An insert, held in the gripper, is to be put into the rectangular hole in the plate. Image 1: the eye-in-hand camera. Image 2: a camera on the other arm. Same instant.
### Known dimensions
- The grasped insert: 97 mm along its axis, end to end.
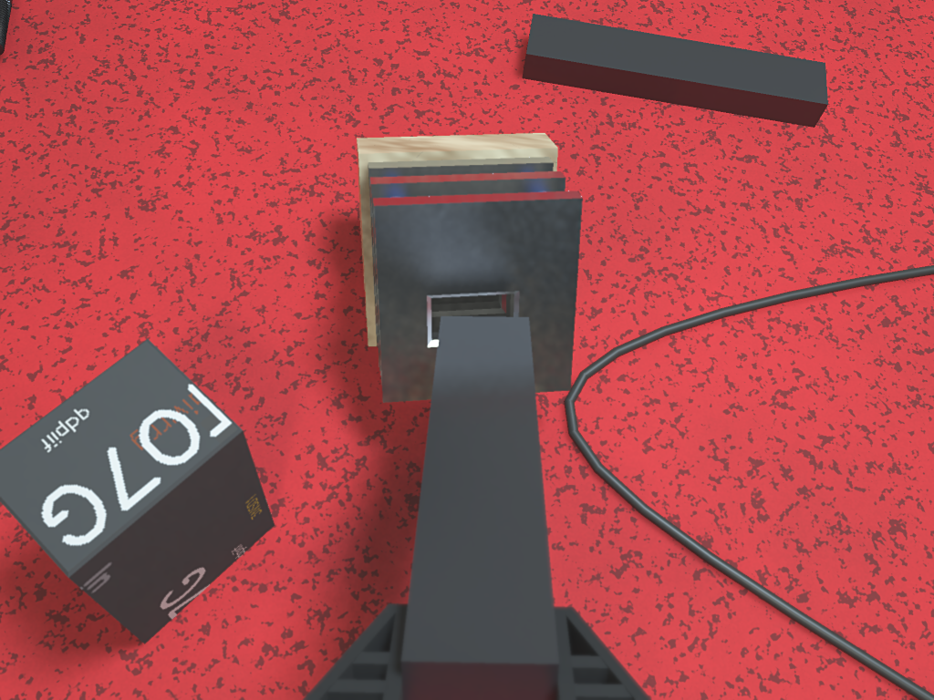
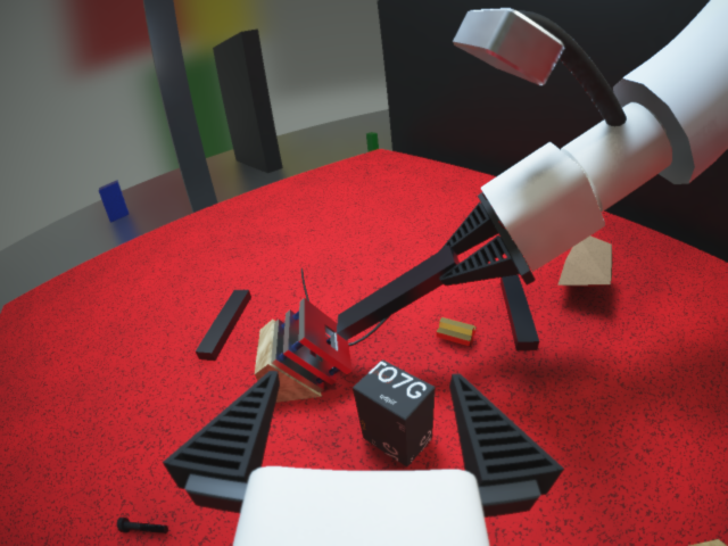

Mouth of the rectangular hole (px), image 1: (473, 319)
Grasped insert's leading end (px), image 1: (484, 338)
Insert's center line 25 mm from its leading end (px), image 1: (483, 397)
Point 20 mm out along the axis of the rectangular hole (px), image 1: (486, 359)
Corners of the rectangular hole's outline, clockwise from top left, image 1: (431, 299), (515, 295), (513, 338), (432, 342)
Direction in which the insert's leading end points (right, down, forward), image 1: [0.02, -0.46, 0.89]
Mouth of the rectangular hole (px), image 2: (331, 337)
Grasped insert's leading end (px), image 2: (341, 327)
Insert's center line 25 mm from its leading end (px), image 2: (368, 311)
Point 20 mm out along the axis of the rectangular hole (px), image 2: (351, 322)
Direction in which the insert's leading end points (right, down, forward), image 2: [-0.77, 0.51, 0.40]
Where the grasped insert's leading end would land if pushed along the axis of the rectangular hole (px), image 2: (330, 336)
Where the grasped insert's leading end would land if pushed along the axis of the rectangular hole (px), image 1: (476, 316)
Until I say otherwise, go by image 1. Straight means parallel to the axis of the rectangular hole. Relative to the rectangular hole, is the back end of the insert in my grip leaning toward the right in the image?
No
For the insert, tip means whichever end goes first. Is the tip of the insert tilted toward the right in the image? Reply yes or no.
yes
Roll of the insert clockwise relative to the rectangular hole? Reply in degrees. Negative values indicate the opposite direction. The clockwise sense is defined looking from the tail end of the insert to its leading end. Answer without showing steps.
0
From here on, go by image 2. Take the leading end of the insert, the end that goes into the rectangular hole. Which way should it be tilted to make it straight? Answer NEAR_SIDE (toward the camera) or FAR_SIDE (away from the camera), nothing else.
NEAR_SIDE
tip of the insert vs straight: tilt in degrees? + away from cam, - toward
+7°
